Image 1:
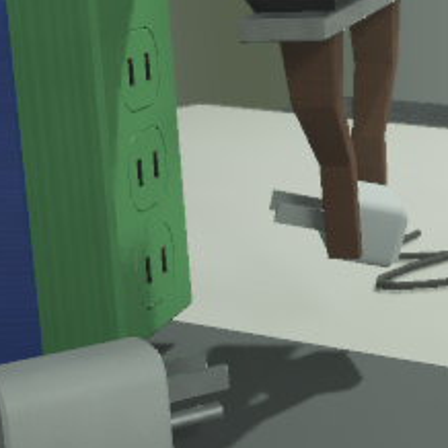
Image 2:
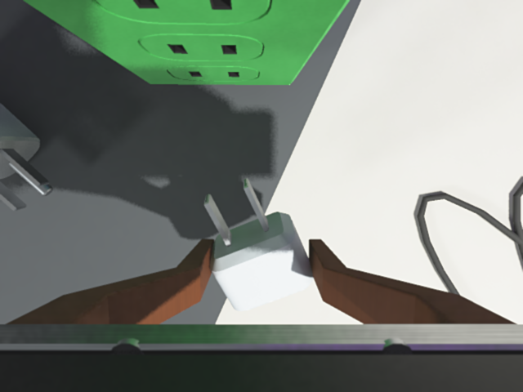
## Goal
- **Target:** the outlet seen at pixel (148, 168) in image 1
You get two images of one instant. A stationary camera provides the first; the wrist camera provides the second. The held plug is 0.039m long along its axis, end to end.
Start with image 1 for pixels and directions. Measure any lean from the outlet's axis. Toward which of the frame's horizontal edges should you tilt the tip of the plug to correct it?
Toward the bottom edge
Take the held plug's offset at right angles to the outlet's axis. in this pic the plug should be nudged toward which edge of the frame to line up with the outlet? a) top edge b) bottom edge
a
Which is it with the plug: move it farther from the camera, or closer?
Move it closer to the camera, 6.6 mm.
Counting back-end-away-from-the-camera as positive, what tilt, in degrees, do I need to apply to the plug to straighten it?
-26.7 degrees
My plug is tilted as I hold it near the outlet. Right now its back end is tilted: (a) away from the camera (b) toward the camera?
a
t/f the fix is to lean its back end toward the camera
true
